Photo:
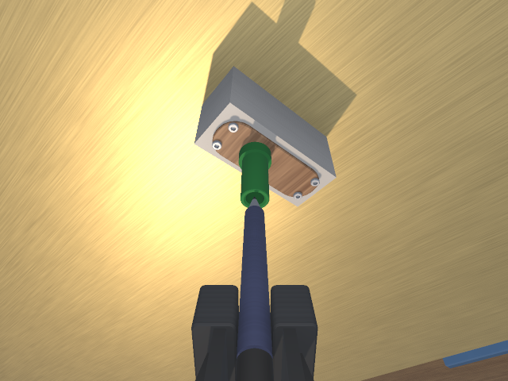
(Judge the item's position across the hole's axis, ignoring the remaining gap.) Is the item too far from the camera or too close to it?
Too close to the camera, by 2.2 mm.
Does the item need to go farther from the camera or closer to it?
Farther from the camera, by 2.2 mm.
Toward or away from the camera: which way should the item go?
Away from the camera
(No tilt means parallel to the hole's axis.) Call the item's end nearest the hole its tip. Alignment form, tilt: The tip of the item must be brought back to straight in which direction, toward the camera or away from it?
The tip must be brought back 21.7° toward the camera.
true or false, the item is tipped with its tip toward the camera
false
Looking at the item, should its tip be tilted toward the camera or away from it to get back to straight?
toward
